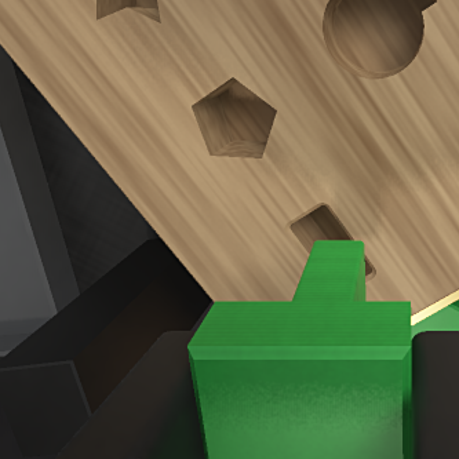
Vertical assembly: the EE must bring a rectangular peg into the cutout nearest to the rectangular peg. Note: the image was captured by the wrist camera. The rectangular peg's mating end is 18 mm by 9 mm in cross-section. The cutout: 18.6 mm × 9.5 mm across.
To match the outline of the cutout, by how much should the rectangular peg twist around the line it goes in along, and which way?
Anticlockwise, 33°.

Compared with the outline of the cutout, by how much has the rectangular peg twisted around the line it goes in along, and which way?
Clockwise, 33°.

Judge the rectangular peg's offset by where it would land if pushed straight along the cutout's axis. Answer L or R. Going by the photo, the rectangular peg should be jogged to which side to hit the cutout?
L

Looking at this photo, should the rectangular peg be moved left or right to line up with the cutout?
It should be moved left.

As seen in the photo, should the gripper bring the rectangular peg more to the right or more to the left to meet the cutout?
It should bring it more to the left.

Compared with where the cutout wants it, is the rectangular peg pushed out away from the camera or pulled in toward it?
Pulled in

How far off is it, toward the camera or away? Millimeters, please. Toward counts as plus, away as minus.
+2.4 mm

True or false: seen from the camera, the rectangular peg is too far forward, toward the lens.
True

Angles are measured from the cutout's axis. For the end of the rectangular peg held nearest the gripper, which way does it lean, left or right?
right

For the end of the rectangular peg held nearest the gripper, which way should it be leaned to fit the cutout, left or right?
left

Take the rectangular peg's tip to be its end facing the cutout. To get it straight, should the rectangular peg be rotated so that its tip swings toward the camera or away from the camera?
Away from the camera

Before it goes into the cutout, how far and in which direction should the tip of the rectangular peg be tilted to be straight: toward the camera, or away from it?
2° away from the camera
